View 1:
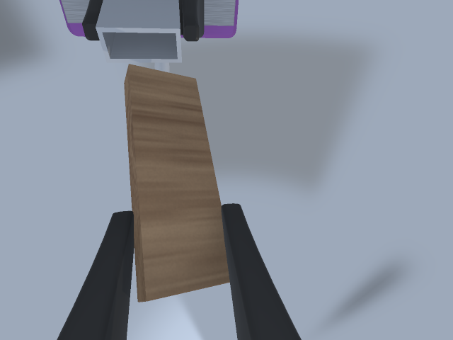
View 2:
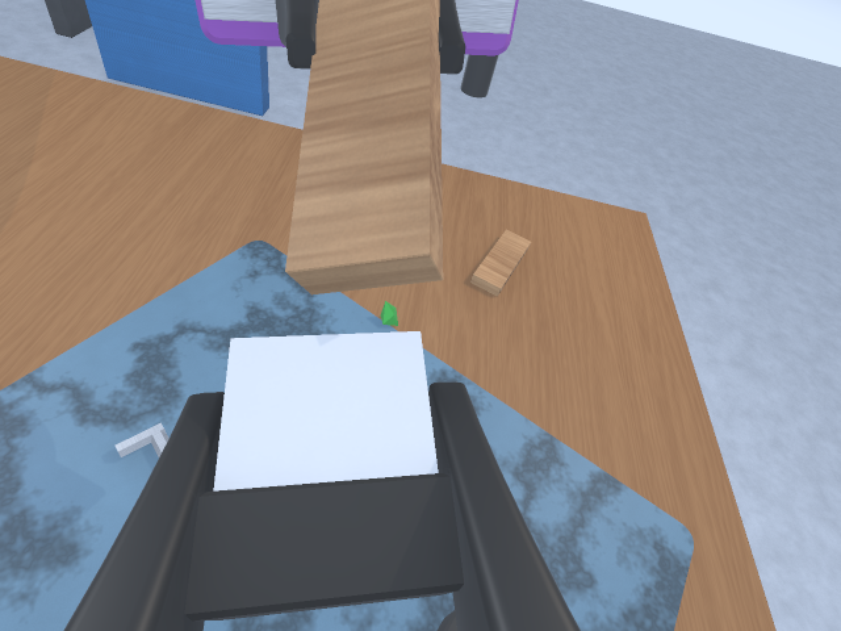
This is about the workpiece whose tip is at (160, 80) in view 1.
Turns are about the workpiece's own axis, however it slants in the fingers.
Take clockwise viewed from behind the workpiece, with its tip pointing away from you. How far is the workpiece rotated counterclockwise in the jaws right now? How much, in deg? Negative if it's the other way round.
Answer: -22
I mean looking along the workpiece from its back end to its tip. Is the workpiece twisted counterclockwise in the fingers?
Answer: No
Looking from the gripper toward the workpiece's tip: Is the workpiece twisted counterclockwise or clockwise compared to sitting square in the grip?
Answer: Clockwise
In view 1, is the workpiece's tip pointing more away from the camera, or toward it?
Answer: Away
